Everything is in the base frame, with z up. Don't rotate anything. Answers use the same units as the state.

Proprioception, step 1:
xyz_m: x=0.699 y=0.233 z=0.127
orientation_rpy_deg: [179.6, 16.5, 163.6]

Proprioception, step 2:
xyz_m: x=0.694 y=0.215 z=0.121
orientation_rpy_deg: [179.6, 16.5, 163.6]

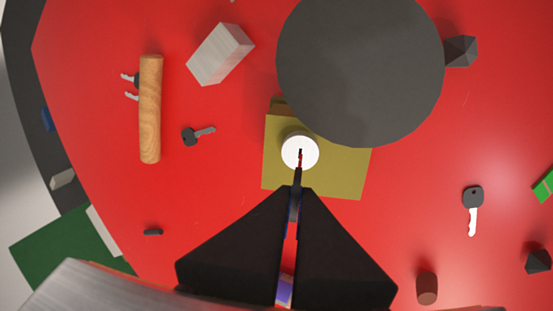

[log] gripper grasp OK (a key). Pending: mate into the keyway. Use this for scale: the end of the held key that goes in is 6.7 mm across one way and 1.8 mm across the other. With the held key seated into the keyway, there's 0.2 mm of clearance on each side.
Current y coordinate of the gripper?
0.215 m

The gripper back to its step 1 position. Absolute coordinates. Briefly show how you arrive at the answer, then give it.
Now at x=0.694 y=0.215 z=0.121
Move by x=0.005 y=0.018 z=0.006
x: 0.694 + 0.005 = 0.699
y: 0.215 + 0.018 = 0.233
z: 0.121 + 0.006 = 0.127
=> x=0.699 y=0.233 z=0.127

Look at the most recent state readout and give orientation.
[179.6, 16.5, 163.6]

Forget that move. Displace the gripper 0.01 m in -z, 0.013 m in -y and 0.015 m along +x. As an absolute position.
x=0.709 y=0.202 z=0.111
